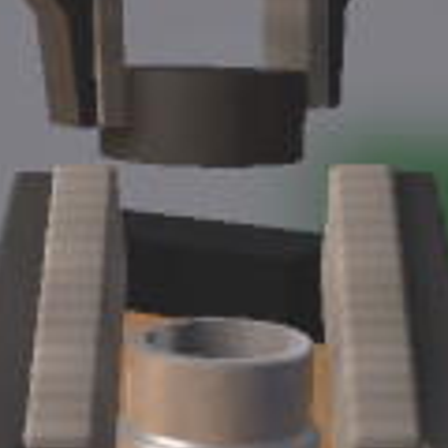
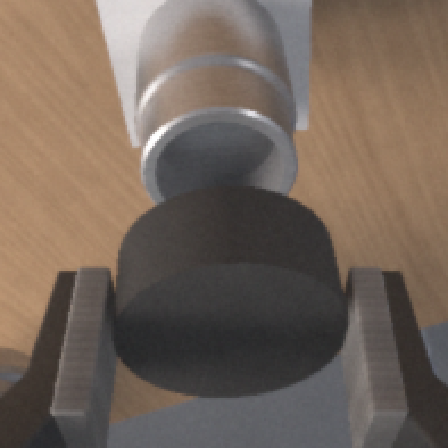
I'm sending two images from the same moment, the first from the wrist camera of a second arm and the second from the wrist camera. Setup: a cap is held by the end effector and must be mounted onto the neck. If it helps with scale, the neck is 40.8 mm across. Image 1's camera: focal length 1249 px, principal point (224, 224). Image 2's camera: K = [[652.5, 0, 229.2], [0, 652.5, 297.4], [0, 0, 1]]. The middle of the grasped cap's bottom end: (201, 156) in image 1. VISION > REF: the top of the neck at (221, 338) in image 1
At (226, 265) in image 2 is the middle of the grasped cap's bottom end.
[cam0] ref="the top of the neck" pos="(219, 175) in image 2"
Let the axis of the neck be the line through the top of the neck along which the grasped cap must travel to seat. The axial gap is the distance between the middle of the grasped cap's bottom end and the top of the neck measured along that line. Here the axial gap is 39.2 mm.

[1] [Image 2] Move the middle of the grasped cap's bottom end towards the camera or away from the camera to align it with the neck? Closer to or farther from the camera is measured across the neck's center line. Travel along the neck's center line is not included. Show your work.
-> Image 2: leading end at (226, 265), neck at (219, 175)
Image 1: leading end at (201, 156), neck at (221, 338)
Let g be the gap along the axis, d the offset away from image 2's camera, and s the offset to the right in image 2
s ≈ -0.1 mm
In image 2 it looks 18.6 mm out along the axis: 0.66 g + 0.75 d = 18.6
In image 1 it looks 40.0 mm out along the axis: 0.97 g - 0.2 d + 0.14 s = 40.0
Solving: g = 39.2 mm, d = -9.7 mm
Final answer: away
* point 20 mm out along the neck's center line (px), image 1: (224, 248)
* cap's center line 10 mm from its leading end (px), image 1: (202, 110)
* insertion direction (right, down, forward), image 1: [-0.03, 0.99, 0.15]
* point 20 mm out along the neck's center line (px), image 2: (224, 231)
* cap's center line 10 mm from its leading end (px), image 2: (228, 302)
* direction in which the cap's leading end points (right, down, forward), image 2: [-0.06, -0.79, 0.61]
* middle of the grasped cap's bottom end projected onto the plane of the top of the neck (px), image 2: (217, 144)
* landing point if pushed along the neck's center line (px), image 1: (196, 329)
